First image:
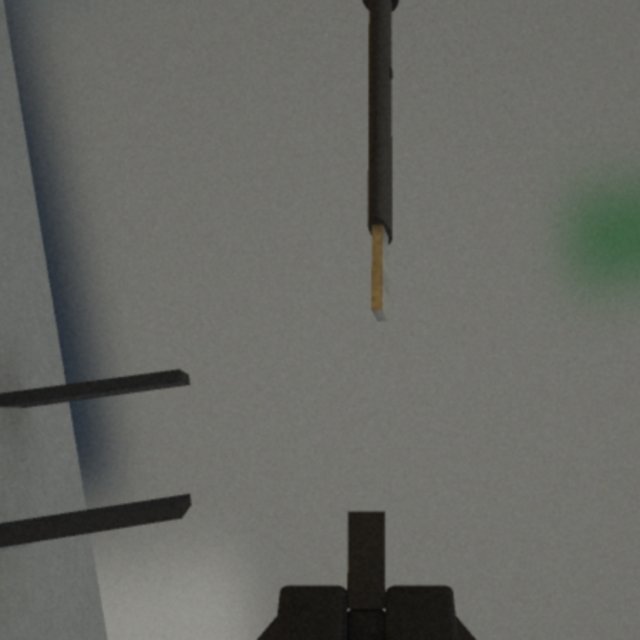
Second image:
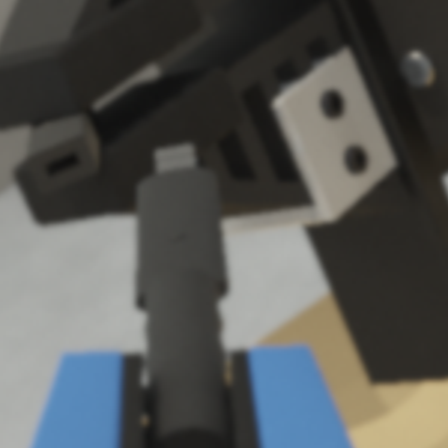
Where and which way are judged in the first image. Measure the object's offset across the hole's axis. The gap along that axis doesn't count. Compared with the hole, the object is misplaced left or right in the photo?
Right

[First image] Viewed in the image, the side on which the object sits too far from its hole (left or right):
Right

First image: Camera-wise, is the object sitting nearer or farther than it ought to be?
nearer
